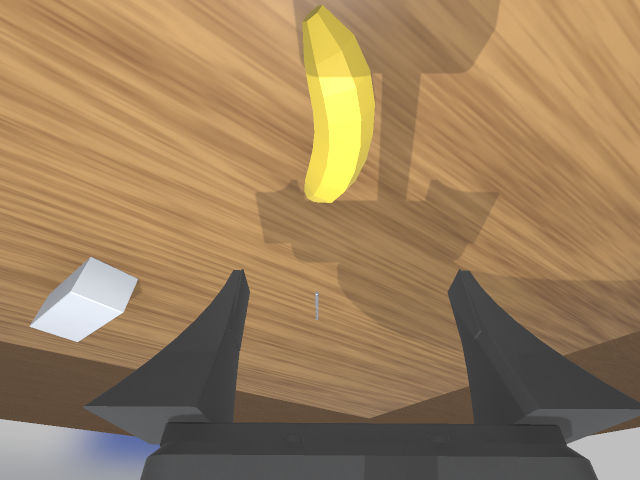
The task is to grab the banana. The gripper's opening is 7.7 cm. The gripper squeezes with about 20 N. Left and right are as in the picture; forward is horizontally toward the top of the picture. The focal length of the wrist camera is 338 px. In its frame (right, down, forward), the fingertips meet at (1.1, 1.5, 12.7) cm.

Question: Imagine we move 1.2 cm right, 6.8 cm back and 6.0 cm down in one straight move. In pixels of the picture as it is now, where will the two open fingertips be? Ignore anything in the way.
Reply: (297, 264) and (417, 264)

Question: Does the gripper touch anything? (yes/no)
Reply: no
